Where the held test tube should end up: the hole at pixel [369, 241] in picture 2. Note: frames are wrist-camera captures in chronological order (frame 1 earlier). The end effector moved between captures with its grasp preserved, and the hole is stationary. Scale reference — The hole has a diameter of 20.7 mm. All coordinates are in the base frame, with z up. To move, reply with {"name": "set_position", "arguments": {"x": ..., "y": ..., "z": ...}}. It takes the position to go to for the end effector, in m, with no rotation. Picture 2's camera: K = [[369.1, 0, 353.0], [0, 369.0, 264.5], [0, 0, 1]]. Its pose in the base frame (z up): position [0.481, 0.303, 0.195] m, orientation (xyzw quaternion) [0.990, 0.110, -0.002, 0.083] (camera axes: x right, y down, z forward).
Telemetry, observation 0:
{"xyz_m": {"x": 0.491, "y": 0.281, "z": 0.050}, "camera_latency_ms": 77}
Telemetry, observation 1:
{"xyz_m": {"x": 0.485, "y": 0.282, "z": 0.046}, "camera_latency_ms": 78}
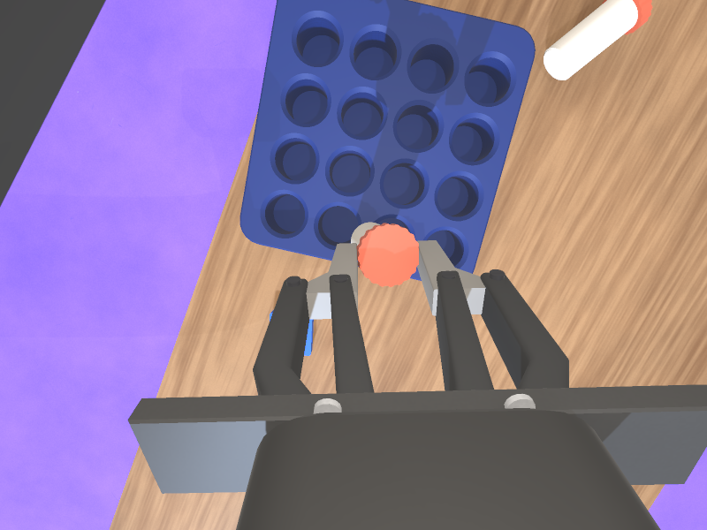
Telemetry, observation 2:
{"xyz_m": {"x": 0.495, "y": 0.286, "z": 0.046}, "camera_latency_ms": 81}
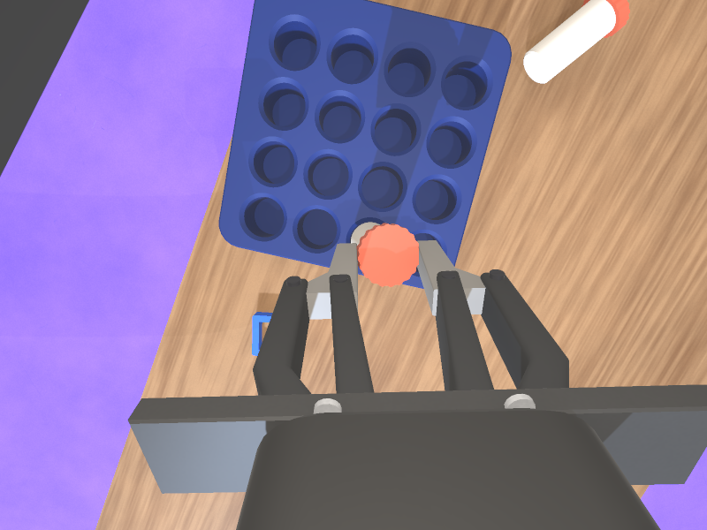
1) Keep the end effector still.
{"name": "set_position", "arguments": {"x": 0.495, "y": 0.286, "z": 0.046}}
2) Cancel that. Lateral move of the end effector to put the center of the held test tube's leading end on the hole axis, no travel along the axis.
{"name": "set_position", "arguments": {"x": 0.495, "y": 0.286, "z": 0.046}}
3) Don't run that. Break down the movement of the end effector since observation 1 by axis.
{"x": 0.010, "y": 0.004, "z": 0.000}
